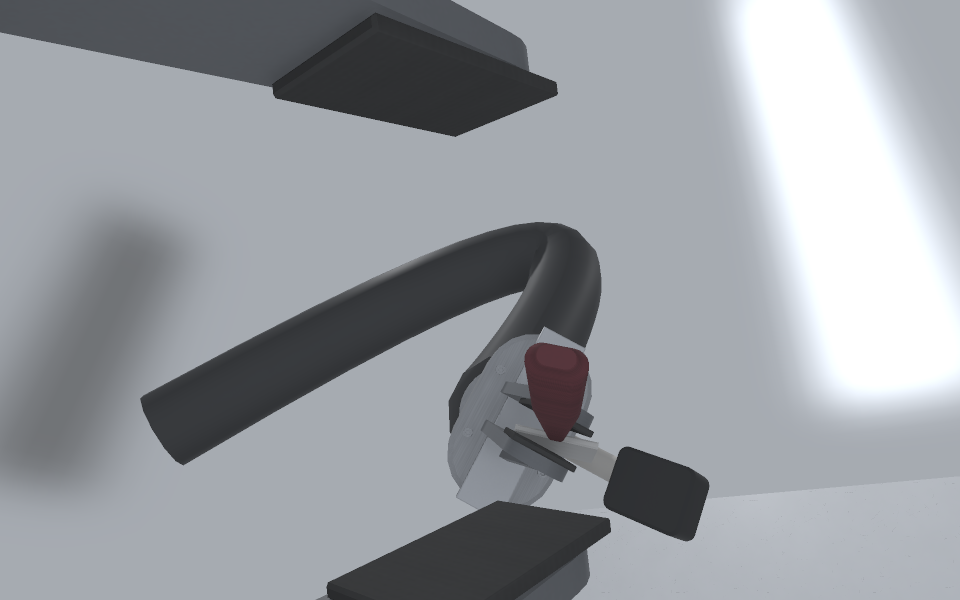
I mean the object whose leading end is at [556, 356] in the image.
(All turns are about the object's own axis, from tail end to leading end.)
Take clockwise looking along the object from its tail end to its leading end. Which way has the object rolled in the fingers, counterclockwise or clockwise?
Clockwise

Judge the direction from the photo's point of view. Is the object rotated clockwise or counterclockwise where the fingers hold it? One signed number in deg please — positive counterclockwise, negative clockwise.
16

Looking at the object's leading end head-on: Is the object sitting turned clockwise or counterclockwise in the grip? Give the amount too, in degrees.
Counterclockwise, 16°
